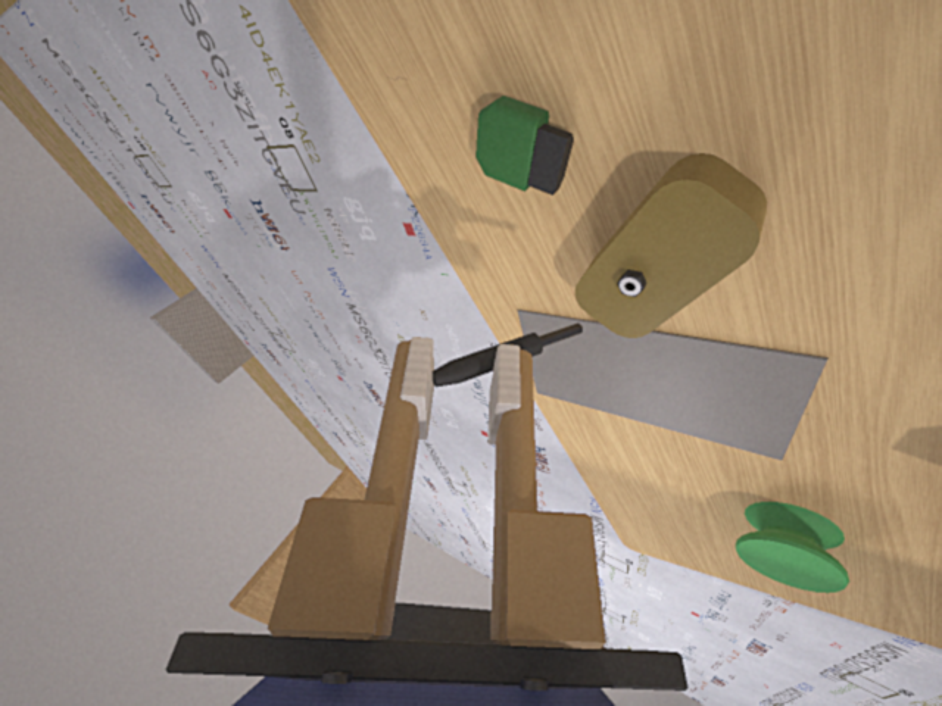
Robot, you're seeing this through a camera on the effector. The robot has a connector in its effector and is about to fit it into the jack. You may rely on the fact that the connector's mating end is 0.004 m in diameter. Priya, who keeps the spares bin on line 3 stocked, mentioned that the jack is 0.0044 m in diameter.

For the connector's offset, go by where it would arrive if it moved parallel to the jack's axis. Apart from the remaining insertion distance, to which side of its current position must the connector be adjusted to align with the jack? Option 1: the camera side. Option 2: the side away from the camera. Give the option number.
2
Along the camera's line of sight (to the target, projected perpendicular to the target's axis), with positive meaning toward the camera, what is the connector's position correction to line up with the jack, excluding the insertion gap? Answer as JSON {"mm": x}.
{"mm": -2.7}
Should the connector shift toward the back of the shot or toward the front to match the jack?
Toward the back
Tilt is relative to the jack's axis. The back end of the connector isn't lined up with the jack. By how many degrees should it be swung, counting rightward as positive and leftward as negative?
+32°
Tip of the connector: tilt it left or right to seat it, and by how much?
Left by 32°
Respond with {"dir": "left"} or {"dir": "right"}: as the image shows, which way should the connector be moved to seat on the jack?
{"dir": "right"}
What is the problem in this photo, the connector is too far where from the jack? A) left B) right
A
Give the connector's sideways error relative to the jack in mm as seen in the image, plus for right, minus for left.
-8.3 mm
